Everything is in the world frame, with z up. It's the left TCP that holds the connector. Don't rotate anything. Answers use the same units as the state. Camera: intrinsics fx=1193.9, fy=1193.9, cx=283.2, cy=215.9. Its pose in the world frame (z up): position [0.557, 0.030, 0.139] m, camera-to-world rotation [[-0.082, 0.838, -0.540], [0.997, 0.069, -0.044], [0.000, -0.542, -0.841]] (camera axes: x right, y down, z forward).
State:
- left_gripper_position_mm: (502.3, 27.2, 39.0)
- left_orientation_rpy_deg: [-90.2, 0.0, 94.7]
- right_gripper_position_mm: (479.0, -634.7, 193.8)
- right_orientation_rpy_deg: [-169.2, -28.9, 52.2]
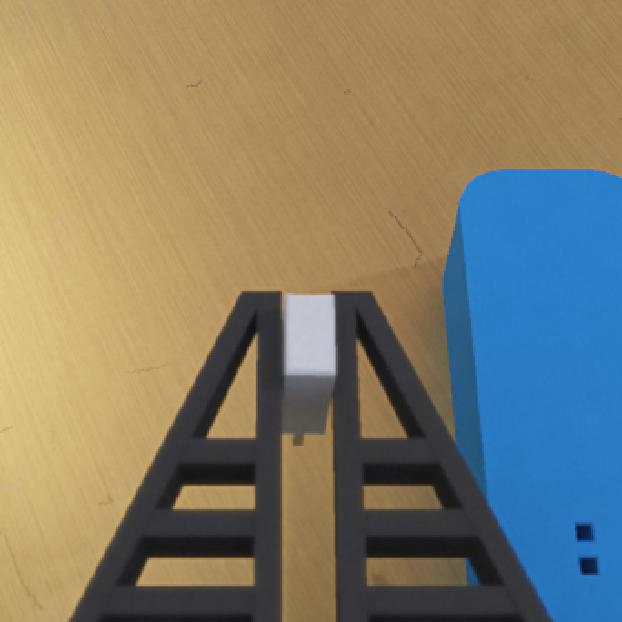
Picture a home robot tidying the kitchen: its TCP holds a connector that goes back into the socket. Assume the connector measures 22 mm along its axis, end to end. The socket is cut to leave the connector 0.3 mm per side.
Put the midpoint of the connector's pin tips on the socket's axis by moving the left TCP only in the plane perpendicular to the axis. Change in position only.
(9.7, 30.2, 0.0)
